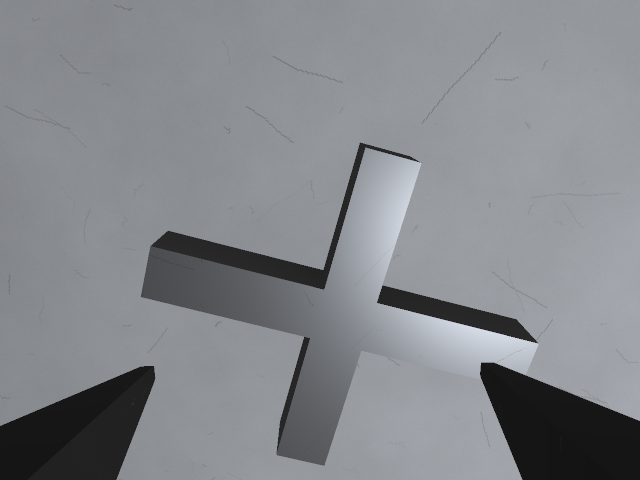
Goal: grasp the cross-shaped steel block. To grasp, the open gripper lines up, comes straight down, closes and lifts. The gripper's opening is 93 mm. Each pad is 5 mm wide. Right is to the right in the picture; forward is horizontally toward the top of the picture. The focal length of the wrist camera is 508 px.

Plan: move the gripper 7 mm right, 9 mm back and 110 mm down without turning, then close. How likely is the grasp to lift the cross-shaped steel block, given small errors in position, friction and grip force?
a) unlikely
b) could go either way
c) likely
a

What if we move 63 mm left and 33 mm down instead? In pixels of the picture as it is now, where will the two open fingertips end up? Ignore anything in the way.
(1, 323) and (269, 321)

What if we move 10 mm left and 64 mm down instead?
(177, 291) and (406, 289)

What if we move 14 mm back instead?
(158, 414) and (476, 410)

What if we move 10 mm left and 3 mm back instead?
(121, 381) and (445, 378)

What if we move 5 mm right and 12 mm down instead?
(182, 351) and (483, 348)

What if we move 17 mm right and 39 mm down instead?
(235, 316) and (493, 313)

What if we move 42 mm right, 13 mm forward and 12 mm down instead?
(303, 313) and (610, 310)
